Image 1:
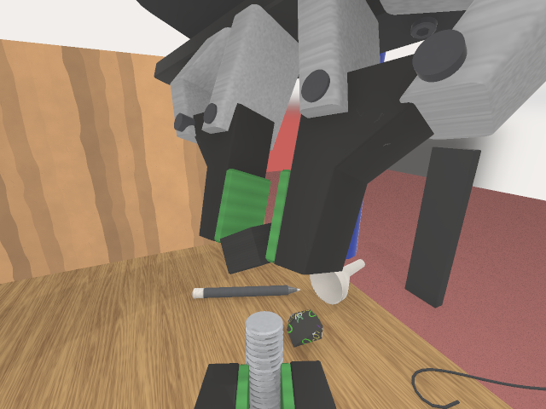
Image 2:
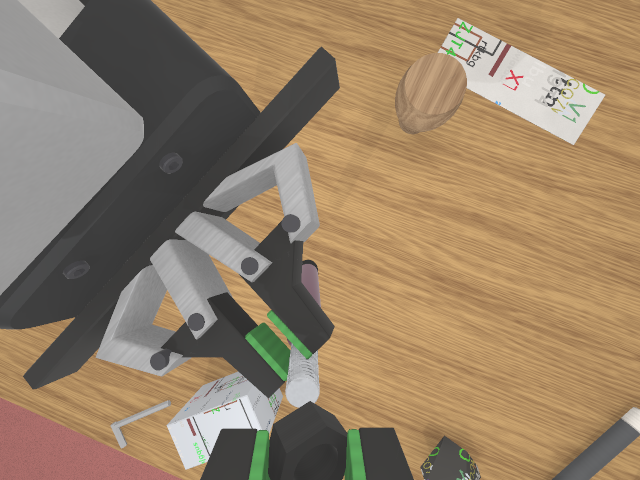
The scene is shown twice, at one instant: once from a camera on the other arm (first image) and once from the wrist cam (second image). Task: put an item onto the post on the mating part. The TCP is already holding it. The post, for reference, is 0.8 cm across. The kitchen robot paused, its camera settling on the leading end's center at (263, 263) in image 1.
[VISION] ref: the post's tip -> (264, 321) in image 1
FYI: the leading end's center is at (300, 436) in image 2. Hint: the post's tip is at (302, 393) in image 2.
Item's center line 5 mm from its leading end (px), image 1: (256, 239)
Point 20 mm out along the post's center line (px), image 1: (263, 226)
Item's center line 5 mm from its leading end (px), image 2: (312, 458)
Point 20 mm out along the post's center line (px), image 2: (298, 474)
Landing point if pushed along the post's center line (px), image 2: (302, 393)
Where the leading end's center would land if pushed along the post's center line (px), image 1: (264, 321)
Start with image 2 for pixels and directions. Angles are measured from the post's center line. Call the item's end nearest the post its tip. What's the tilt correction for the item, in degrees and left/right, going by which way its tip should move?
26° right
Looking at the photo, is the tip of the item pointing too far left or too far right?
It's pointing too far left.
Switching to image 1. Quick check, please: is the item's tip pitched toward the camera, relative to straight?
Yes
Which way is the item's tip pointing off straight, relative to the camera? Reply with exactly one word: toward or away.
toward
